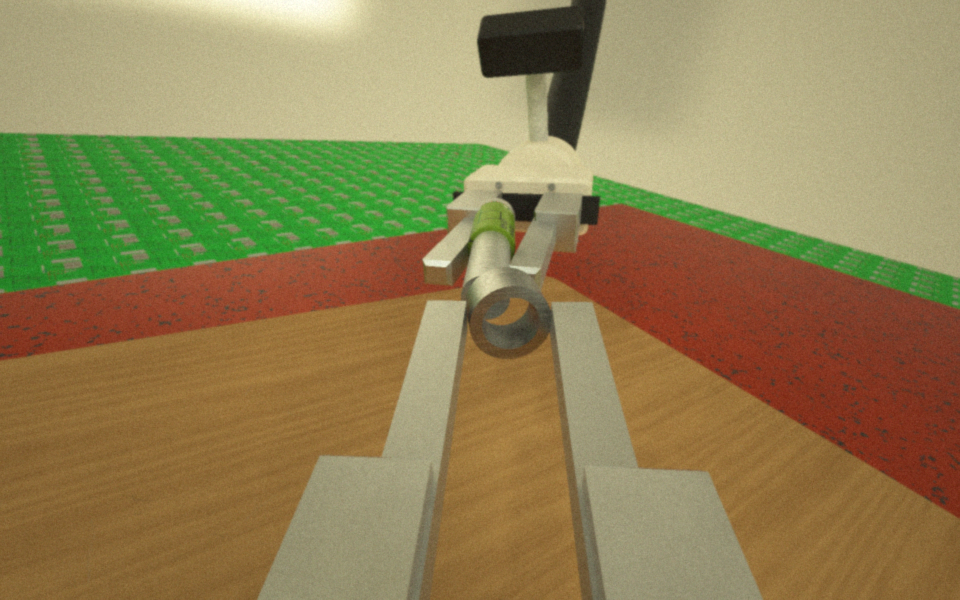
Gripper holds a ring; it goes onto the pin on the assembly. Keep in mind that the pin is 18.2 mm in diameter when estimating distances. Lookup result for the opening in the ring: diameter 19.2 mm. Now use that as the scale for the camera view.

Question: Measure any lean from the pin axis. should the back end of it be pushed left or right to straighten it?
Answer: left
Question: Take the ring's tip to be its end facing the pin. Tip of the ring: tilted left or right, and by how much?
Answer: Left by 10°
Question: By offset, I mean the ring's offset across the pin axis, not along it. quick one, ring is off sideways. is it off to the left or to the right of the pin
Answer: to the right
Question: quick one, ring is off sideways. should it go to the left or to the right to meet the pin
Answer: to the left
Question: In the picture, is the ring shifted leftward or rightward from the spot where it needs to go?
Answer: It's shifted rightward.
